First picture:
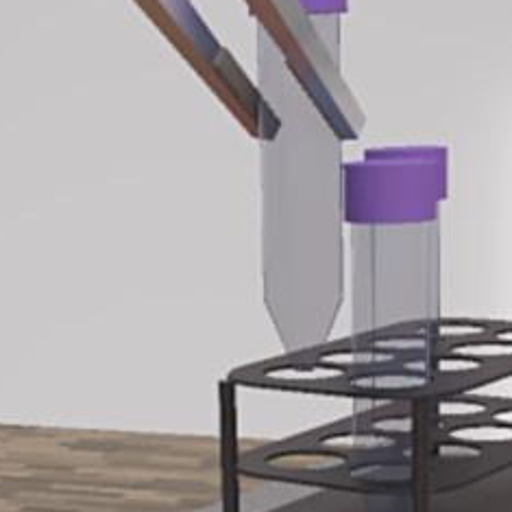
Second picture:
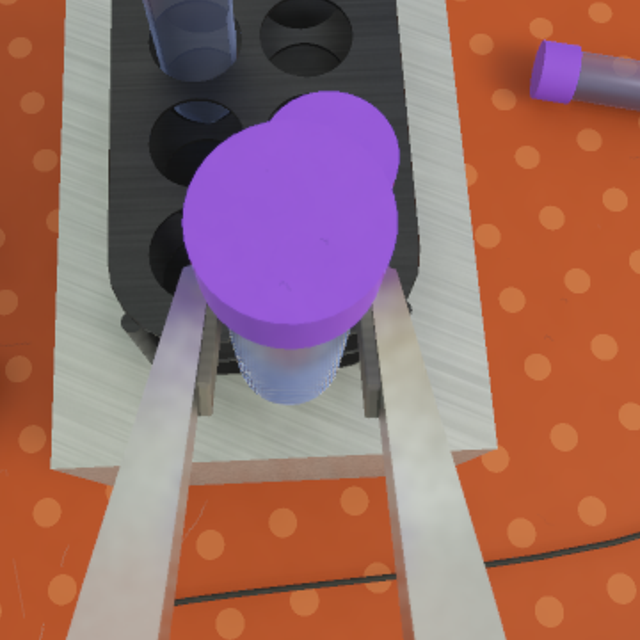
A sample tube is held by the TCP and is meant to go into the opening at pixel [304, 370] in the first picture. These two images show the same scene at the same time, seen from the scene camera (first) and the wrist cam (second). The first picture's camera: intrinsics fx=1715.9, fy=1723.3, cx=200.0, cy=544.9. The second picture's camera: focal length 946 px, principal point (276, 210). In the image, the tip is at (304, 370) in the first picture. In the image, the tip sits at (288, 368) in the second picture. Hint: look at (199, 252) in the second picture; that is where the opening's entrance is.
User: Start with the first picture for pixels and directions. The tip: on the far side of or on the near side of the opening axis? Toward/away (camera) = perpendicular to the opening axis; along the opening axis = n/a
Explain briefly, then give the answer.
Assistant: The first picture: tip at (304, 370), opening at (304, 370)
The second picture: tip at (288, 368), opening at (199, 252)
Let g be the gap along the axis, d the offset away from the first picture's camera, and s the offset to the right in the first picture
s ≈ 0.1 mm
In the first picture it looks 0.1 mm out along the axis: 0.98 g + 0.18 d = 0.1
In the second picture it looks -28.8 mm out along the axis: 0.3 g + 0.91 d + 0.3 s = -28.8
Solving: g = 6.3 mm, d = -33.8 mm
Final answer: near side
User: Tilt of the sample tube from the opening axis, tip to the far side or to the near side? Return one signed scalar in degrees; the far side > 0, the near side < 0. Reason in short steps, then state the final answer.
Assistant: If it were straight, the sample tube would be seen about 80° from end-on
It's seen about 80° from end-on
Its top leans 80 - 80 = 0°
Final answer: 0
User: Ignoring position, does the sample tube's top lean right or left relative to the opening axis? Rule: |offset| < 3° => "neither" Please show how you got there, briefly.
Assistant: Tip at (304, 370)
50 mm back along its center line: (300, 166)
If it were straight, that would be at (300, 166)
The difference has a component of 0.0 px left
At about 4.11 px/mm, that's 0.0 / 4.11 = 0.0 mm
Its top leans asin(0.0 / 50) = 0° that way
Final answer: neither
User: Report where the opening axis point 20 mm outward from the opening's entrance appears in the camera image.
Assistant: (303, 296)
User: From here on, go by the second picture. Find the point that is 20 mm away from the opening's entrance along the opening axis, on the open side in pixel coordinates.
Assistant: (190, 225)
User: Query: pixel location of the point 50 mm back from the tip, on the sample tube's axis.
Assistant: (289, 316)
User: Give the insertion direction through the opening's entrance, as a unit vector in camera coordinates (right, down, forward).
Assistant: [0.01, 0.32, 0.95]
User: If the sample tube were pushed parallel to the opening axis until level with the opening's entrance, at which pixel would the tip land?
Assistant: (288, 373)
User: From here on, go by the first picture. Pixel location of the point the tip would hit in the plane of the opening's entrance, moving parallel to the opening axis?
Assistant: (305, 394)
